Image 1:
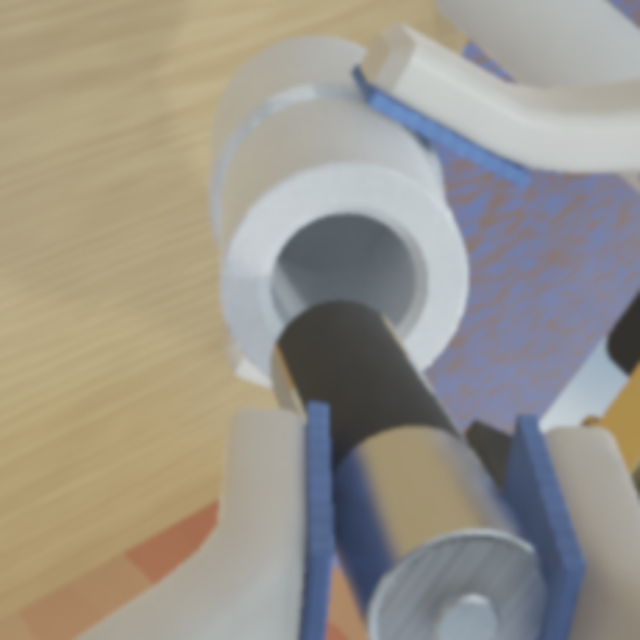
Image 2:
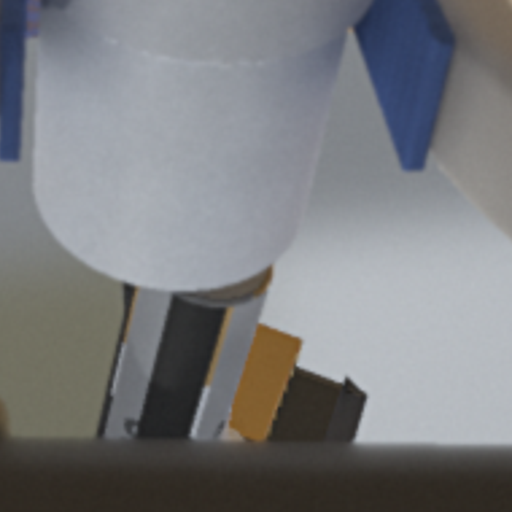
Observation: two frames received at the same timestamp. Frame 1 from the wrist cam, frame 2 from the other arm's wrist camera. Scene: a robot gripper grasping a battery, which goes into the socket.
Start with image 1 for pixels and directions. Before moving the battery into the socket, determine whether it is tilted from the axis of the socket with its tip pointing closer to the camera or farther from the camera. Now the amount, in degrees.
1° farther
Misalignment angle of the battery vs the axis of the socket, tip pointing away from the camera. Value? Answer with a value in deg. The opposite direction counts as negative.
1
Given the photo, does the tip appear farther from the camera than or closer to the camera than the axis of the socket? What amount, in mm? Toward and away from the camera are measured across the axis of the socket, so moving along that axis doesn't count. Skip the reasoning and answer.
4 mm farther
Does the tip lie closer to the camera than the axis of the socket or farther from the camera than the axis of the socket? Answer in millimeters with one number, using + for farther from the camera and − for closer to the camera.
4
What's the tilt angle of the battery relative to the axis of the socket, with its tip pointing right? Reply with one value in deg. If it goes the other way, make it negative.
-7
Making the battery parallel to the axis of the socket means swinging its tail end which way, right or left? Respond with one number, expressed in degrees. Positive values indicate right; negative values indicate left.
-7
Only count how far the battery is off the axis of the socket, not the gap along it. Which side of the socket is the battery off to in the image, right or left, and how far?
Left, 2 mm
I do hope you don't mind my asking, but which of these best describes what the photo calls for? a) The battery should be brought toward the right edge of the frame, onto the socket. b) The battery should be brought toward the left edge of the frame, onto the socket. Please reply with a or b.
a
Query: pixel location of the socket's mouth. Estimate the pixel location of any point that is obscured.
[344, 288]
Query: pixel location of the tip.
[335, 363]
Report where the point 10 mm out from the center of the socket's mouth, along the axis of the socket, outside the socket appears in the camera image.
[351, 324]
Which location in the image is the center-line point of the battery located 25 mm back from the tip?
[387, 467]
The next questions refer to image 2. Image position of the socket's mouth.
[168, 185]
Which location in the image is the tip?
[207, 253]
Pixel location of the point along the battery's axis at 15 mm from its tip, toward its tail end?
[181, 349]
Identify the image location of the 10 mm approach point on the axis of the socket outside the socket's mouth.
[159, 251]
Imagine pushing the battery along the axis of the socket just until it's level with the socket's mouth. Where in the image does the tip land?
[218, 193]
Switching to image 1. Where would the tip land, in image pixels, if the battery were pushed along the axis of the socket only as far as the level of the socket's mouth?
[329, 329]
